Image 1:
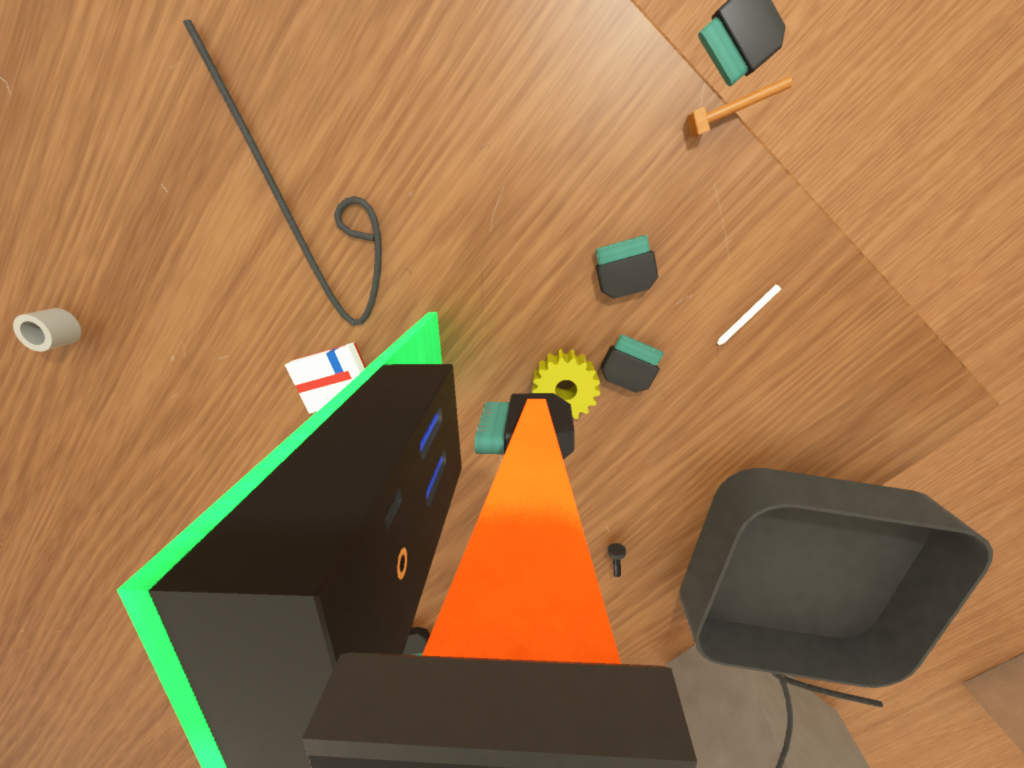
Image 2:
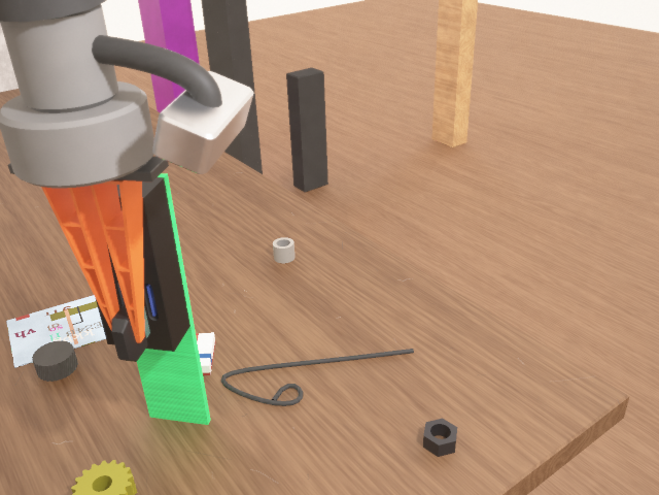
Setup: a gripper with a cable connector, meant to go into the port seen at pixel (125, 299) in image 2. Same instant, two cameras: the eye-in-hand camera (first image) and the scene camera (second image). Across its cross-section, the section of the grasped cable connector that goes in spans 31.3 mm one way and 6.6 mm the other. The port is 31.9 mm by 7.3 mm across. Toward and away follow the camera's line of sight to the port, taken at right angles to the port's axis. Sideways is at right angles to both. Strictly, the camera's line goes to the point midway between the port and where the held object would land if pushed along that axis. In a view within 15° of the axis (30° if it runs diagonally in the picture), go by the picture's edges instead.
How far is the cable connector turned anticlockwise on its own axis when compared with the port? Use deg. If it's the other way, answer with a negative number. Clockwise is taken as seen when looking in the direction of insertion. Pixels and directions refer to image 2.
0

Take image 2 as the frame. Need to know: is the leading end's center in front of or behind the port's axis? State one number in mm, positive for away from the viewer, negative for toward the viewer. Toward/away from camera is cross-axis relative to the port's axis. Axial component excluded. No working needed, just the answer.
-14.6

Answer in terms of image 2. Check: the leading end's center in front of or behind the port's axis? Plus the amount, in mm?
In front, 14.6 mm

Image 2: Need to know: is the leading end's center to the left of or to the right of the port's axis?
Right

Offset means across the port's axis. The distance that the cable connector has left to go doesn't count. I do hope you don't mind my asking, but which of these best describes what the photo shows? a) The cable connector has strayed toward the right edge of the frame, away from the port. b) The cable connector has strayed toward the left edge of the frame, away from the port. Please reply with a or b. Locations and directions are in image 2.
a
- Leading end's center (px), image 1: (481, 426)
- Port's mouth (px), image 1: (437, 476)
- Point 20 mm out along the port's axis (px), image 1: (490, 476)
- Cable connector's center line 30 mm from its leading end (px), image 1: (567, 426)
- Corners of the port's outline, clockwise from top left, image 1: (445, 446), (446, 462), (427, 511), (425, 493)
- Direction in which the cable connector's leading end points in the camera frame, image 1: [-1.00, 0.00, 0.07]
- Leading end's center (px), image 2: (142, 316)
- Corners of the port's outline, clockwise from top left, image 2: (116, 280), (126, 281), (134, 318), (125, 317)
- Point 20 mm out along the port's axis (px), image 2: (112, 316)
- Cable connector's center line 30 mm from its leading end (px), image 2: (121, 344)
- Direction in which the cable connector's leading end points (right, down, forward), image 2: [0.20, -0.50, 0.84]
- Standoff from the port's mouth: 17.9 mm
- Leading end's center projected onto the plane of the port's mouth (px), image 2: (153, 301)
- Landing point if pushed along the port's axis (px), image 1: (430, 425)

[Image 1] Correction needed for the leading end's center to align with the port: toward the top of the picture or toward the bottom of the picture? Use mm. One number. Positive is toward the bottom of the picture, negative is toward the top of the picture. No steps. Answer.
+18.0

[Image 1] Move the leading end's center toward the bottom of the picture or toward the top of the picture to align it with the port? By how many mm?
Down, 18.0 mm

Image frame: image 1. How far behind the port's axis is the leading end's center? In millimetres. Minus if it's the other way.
-11.9

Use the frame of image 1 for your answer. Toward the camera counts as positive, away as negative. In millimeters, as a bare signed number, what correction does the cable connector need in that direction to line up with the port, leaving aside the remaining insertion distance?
-11.9
